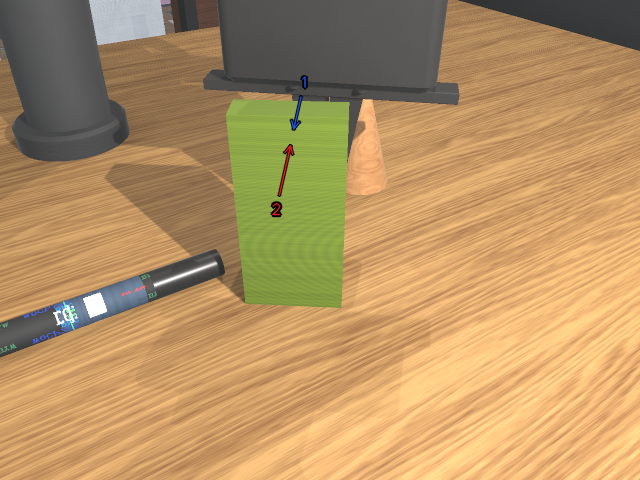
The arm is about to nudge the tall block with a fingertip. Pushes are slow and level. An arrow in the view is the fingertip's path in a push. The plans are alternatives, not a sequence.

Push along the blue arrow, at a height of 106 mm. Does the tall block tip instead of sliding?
Yes.

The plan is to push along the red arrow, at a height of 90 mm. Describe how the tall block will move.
It starts to tip over.
